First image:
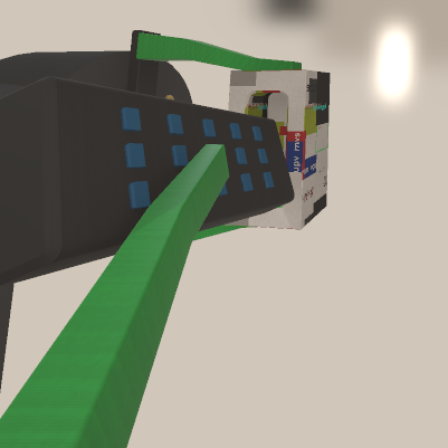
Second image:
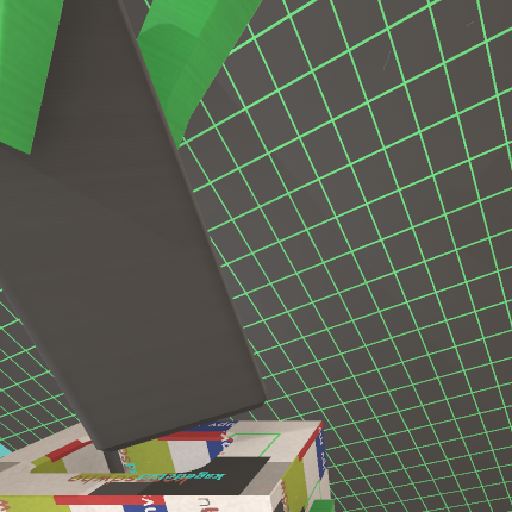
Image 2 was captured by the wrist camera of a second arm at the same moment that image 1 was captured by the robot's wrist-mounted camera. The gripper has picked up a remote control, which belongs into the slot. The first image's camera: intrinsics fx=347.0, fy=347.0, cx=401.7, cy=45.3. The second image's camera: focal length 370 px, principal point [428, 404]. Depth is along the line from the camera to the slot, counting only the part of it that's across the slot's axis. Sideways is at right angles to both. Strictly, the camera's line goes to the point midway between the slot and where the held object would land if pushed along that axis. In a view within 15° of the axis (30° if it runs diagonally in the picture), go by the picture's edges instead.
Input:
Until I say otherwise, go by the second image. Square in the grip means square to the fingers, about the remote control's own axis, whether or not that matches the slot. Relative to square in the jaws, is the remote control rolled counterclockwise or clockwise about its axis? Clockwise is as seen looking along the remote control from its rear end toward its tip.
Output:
Counterclockwise
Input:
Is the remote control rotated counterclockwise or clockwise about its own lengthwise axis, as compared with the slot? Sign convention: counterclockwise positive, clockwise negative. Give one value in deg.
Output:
24
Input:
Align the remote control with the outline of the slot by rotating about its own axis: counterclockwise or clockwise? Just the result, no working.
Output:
Clockwise
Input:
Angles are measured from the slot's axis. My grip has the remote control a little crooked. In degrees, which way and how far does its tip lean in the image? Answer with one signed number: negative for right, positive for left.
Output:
-9°
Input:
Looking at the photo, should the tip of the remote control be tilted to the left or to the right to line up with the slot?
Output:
To the left.
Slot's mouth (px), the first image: [265, 135]
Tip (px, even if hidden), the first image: [269, 164]
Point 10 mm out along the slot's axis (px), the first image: [251, 139]
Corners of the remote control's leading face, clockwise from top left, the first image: [246, 134], [273, 122], [293, 196], [263, 209]
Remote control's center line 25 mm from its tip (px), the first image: [226, 166]
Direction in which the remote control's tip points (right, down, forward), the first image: [0.17, 0.30, 0.94]
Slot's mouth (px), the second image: [139, 450]
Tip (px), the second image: [194, 419]
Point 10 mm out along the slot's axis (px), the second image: [126, 406]
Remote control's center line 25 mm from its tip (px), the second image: [141, 306]
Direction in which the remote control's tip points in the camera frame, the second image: [0.18, 0.91, 0.37]
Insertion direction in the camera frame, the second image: [0.00, 0.94, 0.35]
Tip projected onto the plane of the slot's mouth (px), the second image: [199, 440]
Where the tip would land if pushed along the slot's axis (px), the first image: [275, 161]
